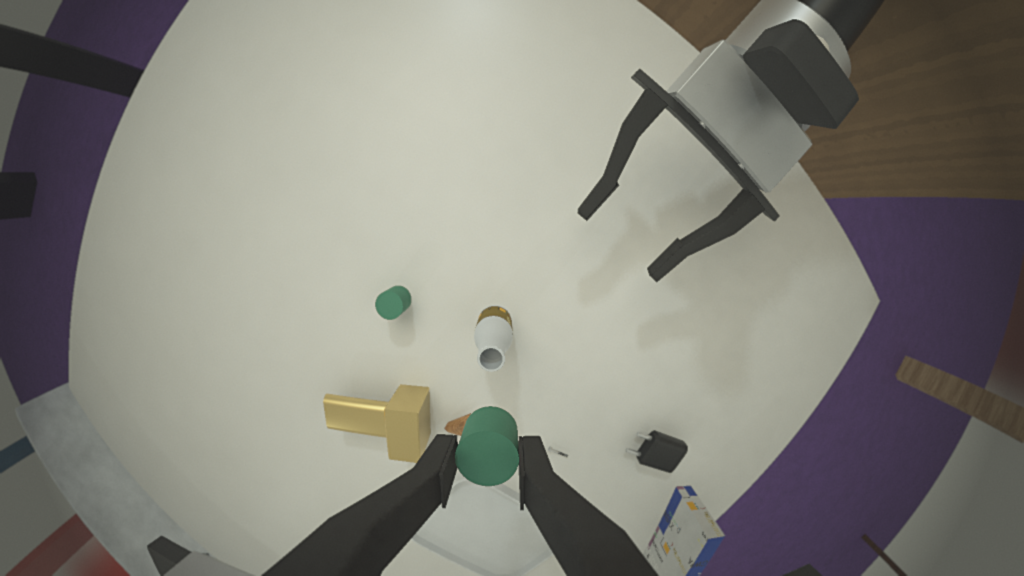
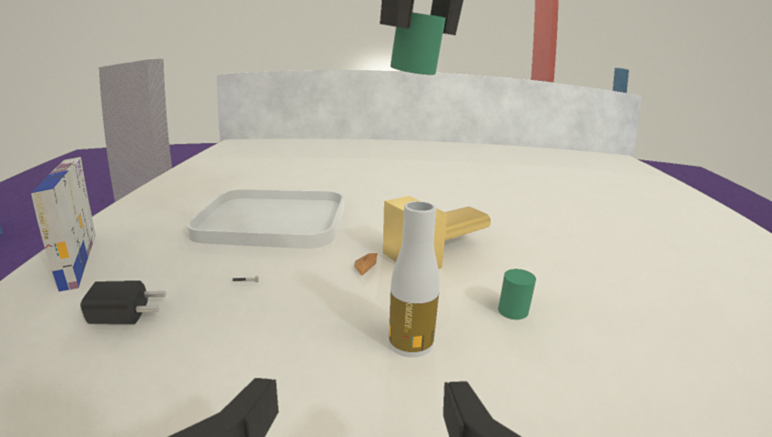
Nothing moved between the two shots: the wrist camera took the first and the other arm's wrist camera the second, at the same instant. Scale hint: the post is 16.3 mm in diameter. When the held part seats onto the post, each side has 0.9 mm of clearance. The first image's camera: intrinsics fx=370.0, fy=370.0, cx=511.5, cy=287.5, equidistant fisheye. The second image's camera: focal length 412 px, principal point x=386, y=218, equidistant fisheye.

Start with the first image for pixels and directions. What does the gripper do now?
Tilt the held part's rear end 9° away from the viewer, pivoting on its leading end. Move the held part 3 mm to the left and 7 mm toward the viewer. Then push it straight on.
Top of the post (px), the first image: x=491, y=358
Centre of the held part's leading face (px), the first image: x=491, y=430
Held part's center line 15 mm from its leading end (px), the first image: x=489, y=445
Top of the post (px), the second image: x=420, y=206
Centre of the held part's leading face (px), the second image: x=412, y=70
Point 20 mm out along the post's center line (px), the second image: x=422, y=167
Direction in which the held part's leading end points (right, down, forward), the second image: [-0.14, 0.87, 0.47]
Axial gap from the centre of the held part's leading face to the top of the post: 67 mm
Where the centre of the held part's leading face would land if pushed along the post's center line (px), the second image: x=407, y=202
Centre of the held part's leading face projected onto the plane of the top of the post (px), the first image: x=494, y=370
